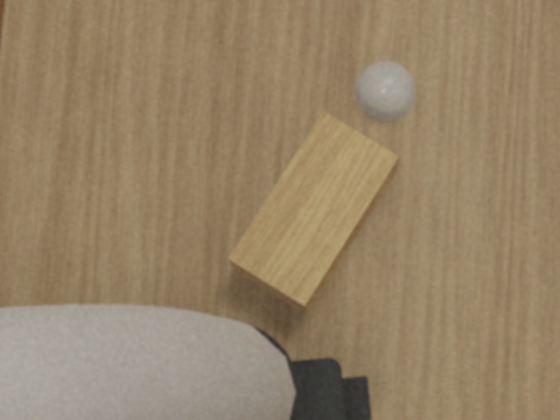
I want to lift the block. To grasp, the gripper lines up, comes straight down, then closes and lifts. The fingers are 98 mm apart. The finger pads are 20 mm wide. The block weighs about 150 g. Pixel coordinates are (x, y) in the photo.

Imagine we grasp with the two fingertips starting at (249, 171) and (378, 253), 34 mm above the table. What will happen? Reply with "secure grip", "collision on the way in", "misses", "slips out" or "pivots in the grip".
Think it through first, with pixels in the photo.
Way in: clear.
The fingers overlap it by 5 mm from their tips.
Width at the pads: 56 mm
Once gripped, the pads press on it head-on.
Weight: about 150 g
Center of mass: (315, 214), 2 mm horizontally from the middle of where it's gripped
The pads can hold that.
Answer: secure grip
